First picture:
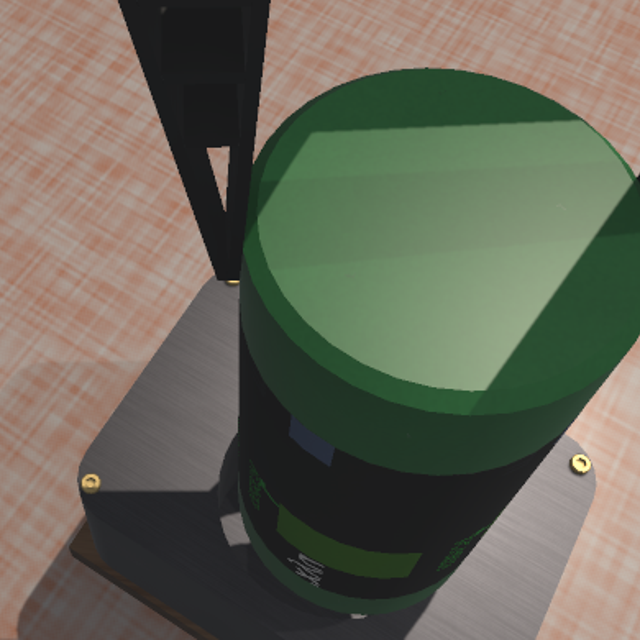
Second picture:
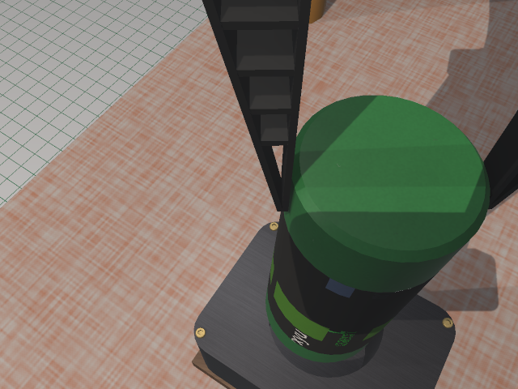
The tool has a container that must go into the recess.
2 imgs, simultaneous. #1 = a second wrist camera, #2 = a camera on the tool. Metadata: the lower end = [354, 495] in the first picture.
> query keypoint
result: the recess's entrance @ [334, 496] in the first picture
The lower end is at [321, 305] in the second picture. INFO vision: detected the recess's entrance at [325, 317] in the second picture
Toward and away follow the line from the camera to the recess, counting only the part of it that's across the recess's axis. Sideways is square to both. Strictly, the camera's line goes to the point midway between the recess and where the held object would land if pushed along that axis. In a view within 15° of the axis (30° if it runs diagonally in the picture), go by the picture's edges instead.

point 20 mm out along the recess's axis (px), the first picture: [347, 467]
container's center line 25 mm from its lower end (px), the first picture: [367, 455]
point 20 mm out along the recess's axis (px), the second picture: [331, 302]
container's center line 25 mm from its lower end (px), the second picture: [331, 285]
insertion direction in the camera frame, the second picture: [0.00, 0.52, 0.85]
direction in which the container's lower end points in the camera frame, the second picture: [-0.05, 0.51, 0.86]
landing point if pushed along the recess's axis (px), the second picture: [319, 311]
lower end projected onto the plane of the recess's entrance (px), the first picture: [347, 507]

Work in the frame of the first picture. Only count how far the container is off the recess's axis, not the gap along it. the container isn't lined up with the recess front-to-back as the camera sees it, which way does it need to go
back, away from the camera

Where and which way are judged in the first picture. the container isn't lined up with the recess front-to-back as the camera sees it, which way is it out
forward, toward the camera

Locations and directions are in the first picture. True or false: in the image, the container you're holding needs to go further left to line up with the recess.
True

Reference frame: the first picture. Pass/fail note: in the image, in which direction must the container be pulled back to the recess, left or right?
Left

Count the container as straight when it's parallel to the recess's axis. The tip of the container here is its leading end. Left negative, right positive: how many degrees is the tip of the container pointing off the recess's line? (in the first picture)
3°

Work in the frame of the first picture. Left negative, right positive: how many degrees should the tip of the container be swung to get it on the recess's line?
-3°
